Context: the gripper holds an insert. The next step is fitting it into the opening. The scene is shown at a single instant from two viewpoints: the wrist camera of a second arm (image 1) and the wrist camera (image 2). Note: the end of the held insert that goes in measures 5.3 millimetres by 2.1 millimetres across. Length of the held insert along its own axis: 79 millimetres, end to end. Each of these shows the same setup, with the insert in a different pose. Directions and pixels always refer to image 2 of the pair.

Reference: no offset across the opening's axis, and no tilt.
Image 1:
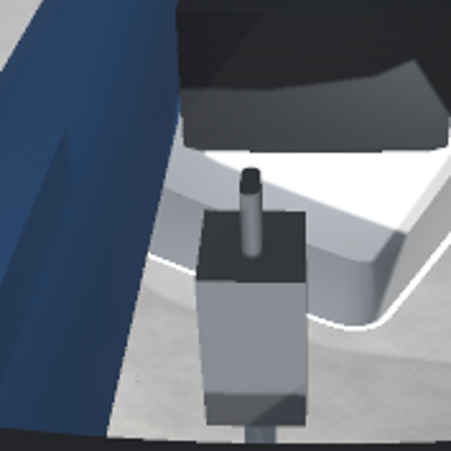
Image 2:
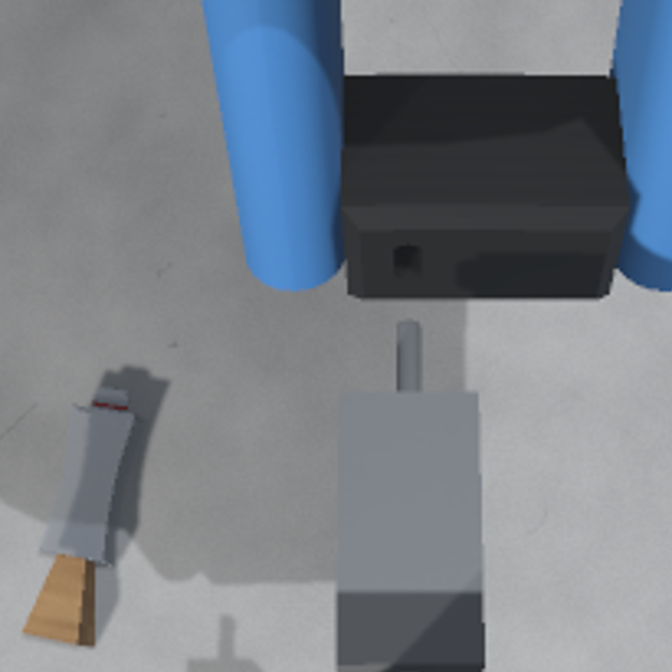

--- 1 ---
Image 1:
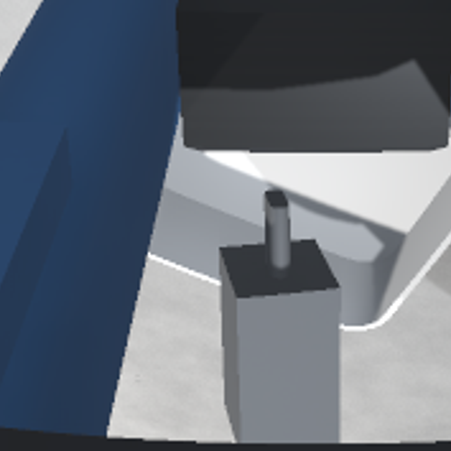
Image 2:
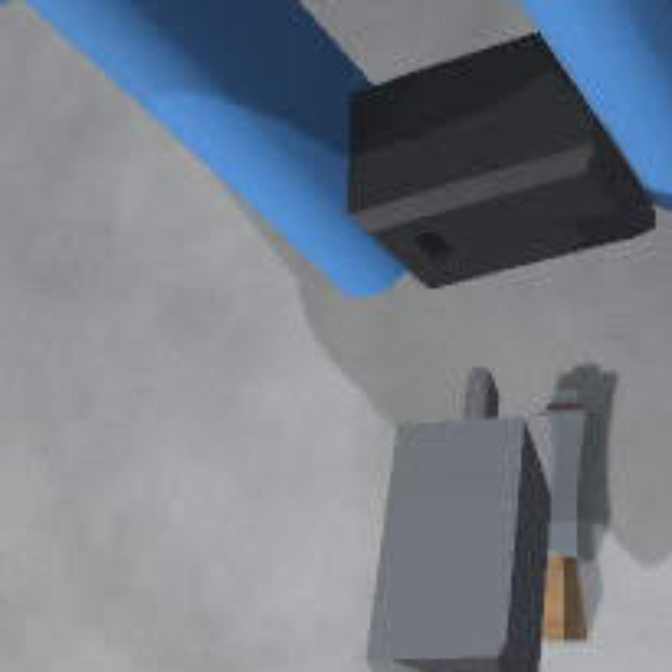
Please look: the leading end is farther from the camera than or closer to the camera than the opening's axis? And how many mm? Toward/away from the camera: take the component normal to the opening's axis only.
farther, 2.9 mm
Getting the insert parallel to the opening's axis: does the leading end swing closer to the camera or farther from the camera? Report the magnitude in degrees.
closer, 10.7°
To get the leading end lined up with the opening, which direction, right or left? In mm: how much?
left, 4.2 mm
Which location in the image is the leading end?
[484, 384]
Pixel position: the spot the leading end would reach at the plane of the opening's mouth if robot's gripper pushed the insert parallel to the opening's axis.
[481, 263]
